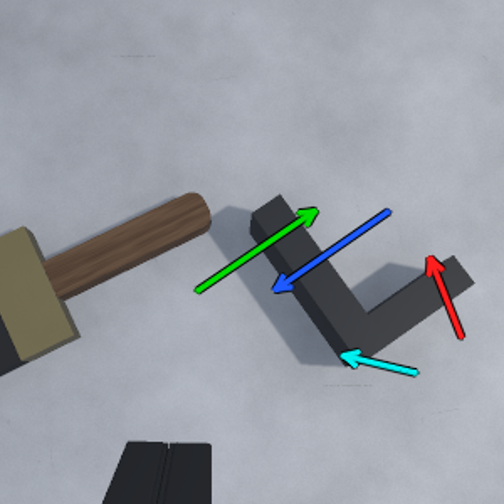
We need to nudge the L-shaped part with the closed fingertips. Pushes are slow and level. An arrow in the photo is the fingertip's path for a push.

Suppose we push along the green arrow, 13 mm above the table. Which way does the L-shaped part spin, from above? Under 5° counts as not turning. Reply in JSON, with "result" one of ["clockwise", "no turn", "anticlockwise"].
{"result": "clockwise"}
